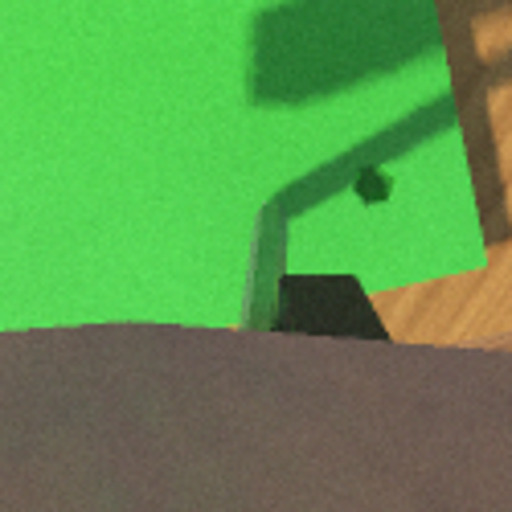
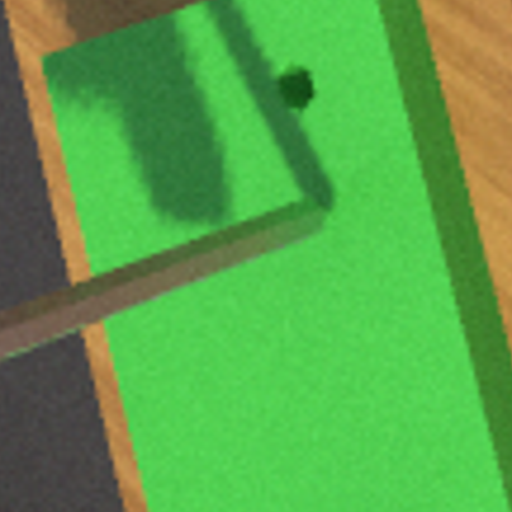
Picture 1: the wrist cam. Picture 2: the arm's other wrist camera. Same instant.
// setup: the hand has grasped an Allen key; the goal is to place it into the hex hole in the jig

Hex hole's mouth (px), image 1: (375, 185)
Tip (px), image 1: (271, 216)
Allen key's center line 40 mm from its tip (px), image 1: (262, 312)
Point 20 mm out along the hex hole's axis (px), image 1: (394, 235)
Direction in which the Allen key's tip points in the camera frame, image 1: [0.10, -0.28, 0.96]
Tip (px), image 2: (313, 215)
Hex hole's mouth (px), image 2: (293, 86)
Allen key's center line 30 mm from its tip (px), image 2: (40, 320)
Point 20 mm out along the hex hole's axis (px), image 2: (130, 126)
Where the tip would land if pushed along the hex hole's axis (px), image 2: (326, 211)
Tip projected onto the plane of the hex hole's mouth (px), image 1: (271, 211)
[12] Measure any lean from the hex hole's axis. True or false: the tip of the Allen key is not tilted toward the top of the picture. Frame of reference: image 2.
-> False
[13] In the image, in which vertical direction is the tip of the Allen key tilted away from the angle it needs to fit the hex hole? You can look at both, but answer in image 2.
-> Up
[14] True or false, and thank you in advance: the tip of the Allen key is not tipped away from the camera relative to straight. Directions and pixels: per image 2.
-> True
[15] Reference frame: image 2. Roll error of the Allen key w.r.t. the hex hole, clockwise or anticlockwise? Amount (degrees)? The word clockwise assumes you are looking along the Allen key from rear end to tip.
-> Unclear from this view: probably between 36° clockwise and 7° clockwise. A closer look or another angle would help.
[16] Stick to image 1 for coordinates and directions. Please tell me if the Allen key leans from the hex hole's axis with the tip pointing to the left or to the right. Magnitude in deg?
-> Right, 2°
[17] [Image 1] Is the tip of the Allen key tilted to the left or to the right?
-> The tip is tilted to the right.
